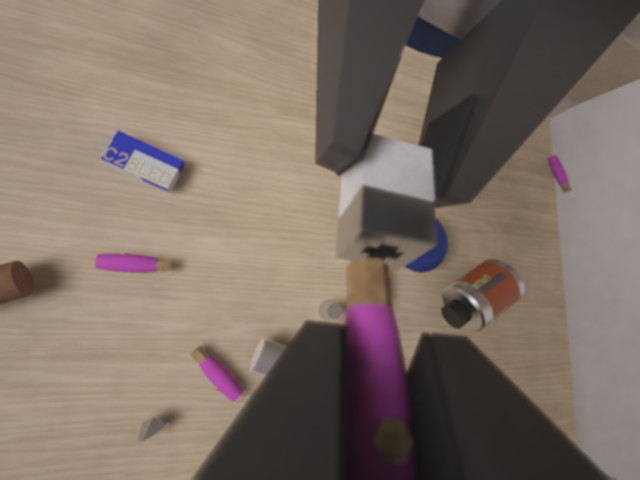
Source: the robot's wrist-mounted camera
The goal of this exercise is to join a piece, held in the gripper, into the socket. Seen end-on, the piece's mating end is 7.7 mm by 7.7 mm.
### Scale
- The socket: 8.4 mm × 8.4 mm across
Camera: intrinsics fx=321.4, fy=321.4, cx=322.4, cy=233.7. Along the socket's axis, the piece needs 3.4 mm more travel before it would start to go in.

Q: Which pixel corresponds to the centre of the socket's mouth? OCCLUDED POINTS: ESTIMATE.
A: [382, 252]
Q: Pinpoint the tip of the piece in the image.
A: [366, 265]
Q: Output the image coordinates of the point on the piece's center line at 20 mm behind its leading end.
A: [373, 374]
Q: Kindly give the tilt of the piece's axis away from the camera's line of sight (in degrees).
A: 70
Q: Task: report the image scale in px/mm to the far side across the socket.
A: 1.9
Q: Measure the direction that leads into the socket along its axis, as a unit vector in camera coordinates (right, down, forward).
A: [0.10, -0.89, 0.44]
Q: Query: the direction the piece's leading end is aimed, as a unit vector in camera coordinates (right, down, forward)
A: [0.00, -0.90, 0.44]
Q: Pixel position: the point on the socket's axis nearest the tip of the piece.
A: [381, 268]
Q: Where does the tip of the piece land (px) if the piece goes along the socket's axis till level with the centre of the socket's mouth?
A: [367, 249]
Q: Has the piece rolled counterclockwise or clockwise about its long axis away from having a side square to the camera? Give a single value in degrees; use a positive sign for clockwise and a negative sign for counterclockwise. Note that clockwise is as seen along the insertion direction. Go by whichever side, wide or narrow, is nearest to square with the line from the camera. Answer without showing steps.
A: +20
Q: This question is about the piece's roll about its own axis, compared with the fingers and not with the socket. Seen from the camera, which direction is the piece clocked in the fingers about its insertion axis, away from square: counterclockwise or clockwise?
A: clockwise
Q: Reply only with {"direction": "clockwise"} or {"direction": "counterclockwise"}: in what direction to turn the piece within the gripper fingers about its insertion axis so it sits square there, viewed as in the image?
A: {"direction": "counterclockwise"}
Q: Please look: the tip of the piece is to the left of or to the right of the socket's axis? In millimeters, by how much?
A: 3.0 mm left
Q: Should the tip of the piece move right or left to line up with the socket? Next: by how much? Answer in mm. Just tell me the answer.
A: 3.0 mm right
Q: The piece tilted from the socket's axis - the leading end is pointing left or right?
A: Left
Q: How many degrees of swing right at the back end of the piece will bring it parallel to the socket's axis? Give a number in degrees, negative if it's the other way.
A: -5
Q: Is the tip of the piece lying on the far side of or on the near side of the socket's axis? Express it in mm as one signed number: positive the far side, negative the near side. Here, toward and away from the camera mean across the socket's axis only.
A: -1.5
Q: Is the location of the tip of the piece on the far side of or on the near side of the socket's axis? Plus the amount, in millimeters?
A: 1.5 mm to the near side
